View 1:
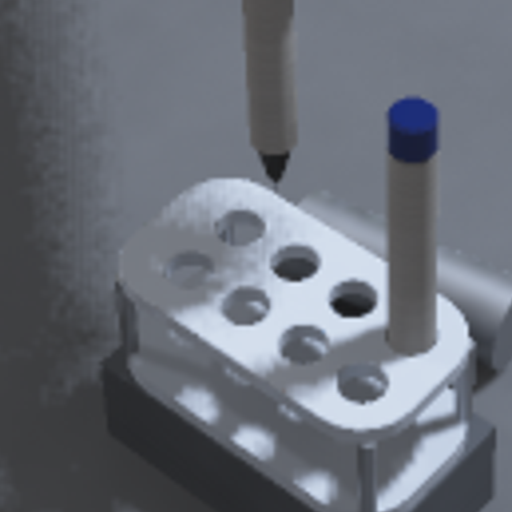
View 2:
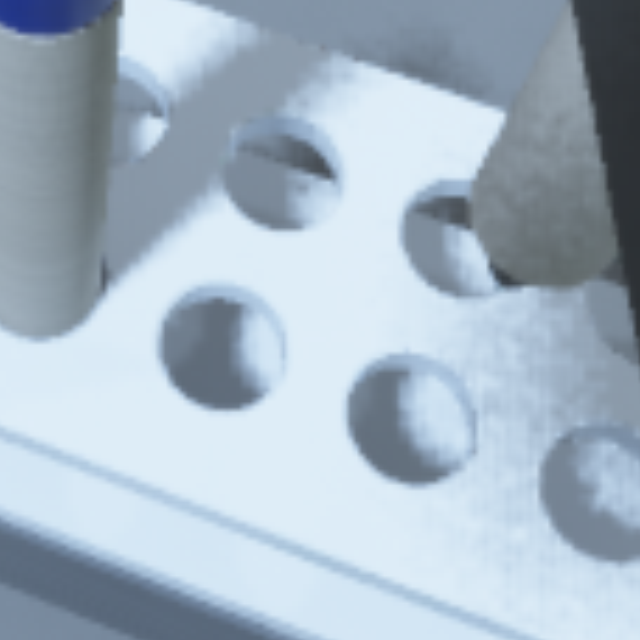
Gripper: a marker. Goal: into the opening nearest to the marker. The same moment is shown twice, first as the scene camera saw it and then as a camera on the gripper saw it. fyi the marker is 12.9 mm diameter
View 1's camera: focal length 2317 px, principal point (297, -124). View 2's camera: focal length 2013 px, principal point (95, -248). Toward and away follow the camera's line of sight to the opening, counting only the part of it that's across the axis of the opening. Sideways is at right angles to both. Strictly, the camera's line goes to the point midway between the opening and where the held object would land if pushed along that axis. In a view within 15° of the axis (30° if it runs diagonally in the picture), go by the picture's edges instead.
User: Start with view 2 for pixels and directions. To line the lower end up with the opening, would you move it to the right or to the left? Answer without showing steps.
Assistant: Left
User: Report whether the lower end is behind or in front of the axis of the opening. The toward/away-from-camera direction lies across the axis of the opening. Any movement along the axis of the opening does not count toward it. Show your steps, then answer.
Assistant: View 2: lower end at (499, 284), opening at (412, 415)
View 1: lower end at (276, 189), opening at (295, 261)
Let g be the gap along the axis, d the offset away from view 2's camera, and s the offset to the right in view 2
s ≈ 0.9 mm
In view 2 it looks 14.2 mm out along the axis: 0.31 g + 0.95 d - 0.01 s = 14.2
In view 1 it looks 19.5 mm out along the axis: 0.67 g - 0.42 d + 0.61 s = 19.5
Solving: g = 31.3 mm, d = 4.8 mm
Answer: Behind
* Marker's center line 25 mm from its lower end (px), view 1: (273, 121)
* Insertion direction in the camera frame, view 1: [0.03, 0.79, 0.62]
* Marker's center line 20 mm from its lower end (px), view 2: (547, 208)
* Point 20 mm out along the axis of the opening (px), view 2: (445, 357)
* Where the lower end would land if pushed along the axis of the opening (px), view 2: (442, 383)
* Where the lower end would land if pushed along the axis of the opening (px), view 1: (279, 267)
